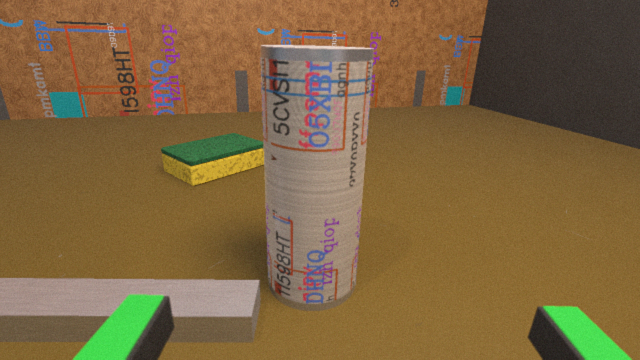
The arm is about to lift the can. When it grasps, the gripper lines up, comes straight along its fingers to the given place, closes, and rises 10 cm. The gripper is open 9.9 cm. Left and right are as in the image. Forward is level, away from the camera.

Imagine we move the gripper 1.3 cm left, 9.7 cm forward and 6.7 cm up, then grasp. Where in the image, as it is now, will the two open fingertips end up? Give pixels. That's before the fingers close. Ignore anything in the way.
[207, 43] and [423, 49]

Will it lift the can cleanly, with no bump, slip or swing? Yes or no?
Yes
